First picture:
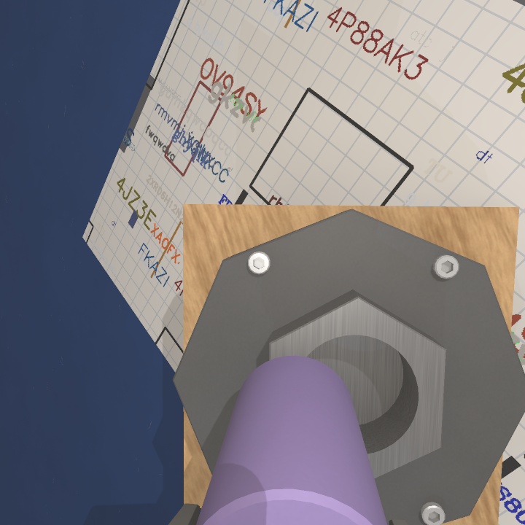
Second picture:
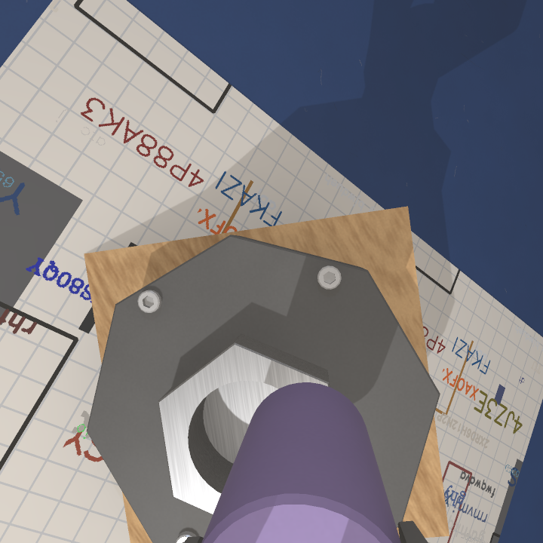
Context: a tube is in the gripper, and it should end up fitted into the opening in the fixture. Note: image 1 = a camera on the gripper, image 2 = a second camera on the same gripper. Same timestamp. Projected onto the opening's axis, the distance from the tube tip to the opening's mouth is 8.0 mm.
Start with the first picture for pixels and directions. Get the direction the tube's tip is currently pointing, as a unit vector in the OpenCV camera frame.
[0.08, -0.12, 0.99]
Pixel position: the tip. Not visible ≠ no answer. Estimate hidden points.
(294, 412)
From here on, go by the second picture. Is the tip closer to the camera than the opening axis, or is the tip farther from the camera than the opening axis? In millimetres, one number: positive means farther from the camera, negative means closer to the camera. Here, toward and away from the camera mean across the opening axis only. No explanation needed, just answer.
-6.8
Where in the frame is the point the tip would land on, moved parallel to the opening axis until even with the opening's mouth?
(307, 428)
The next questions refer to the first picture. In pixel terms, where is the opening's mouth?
(354, 395)
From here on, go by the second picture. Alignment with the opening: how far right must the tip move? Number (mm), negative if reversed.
-15.0
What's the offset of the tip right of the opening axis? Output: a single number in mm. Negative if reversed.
15.0
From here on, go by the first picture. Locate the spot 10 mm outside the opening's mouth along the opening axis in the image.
(360, 411)
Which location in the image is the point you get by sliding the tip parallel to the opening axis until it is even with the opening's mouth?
(294, 399)
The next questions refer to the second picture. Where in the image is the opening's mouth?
(248, 441)
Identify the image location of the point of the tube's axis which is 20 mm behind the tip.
(305, 482)
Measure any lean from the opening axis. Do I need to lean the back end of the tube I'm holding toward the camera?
No.
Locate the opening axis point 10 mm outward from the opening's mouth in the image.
(243, 459)
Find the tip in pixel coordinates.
(307, 442)
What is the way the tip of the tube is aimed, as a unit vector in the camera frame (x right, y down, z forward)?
[0.10, -0.03, 0.99]
